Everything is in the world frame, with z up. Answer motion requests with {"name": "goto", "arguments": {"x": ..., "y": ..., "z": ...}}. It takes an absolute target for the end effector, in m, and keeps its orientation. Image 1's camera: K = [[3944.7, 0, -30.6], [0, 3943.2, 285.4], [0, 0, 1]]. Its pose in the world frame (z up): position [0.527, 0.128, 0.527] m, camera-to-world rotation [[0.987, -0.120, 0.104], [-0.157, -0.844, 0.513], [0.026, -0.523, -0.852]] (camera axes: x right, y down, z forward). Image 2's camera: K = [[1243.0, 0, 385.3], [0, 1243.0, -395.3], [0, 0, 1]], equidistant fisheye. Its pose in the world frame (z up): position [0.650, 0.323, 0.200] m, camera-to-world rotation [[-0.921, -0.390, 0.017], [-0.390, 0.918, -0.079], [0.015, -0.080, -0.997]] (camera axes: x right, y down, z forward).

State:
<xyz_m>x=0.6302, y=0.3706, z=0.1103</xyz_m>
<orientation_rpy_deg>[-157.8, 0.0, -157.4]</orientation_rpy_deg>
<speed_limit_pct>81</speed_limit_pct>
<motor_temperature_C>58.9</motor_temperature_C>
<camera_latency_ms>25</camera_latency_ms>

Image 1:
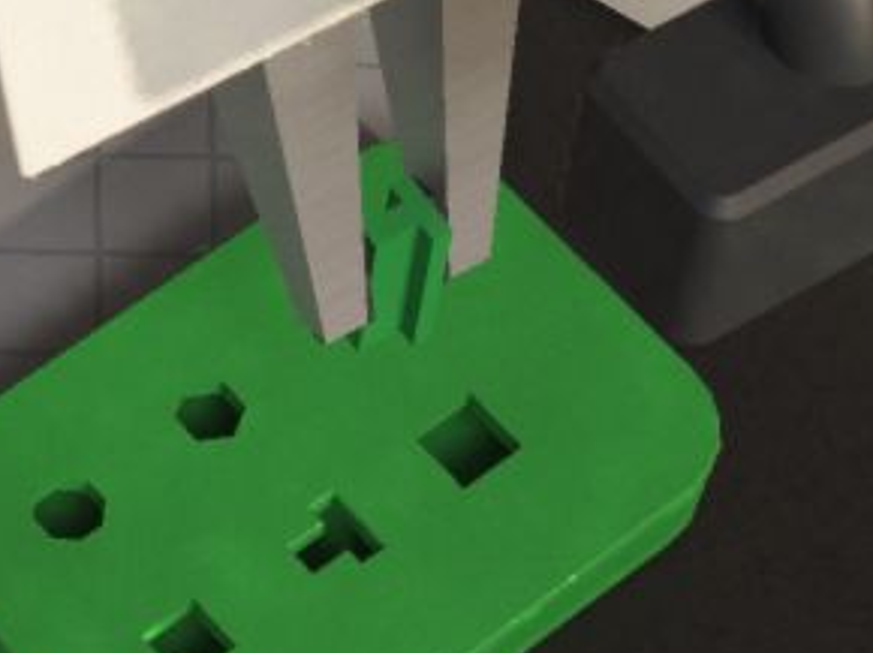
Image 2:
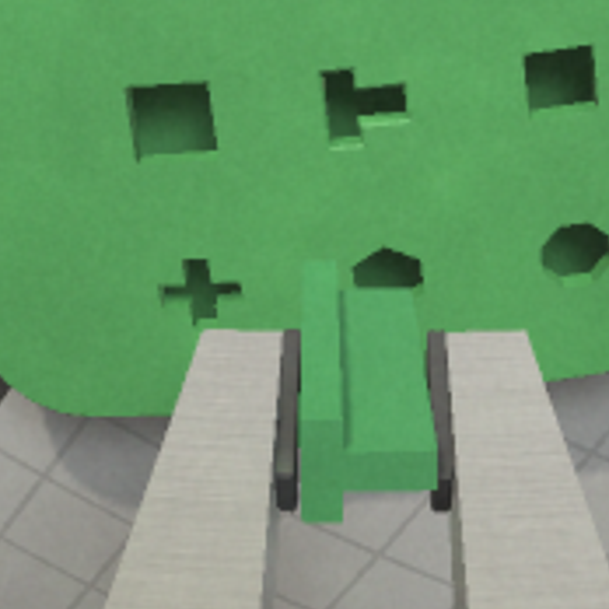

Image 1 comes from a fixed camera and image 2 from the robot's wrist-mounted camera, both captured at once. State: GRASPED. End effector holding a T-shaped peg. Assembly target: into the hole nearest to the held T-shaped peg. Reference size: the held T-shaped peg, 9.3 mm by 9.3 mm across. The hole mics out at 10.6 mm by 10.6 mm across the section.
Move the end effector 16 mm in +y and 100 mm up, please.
{"name": "goto", "arguments": {"x": 0.6302, "y": 0.3866, "z": 0.2103}}

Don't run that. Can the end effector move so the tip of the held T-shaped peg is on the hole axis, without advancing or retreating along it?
{"name": "goto", "arguments": {"x": 0.6296, "y": 0.3702, "z": 0.1103}}
